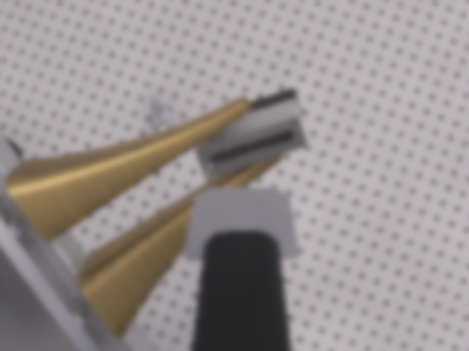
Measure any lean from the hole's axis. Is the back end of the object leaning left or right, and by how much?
Right, 2°

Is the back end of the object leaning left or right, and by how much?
Right, 2°

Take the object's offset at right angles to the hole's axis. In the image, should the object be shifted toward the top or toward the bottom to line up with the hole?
Toward the top

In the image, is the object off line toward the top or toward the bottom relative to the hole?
Toward the bottom

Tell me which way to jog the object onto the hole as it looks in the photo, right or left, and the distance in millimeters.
Right, 2 millimeters

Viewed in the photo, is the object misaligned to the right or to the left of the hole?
Left

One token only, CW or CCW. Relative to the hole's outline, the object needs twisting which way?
CCW
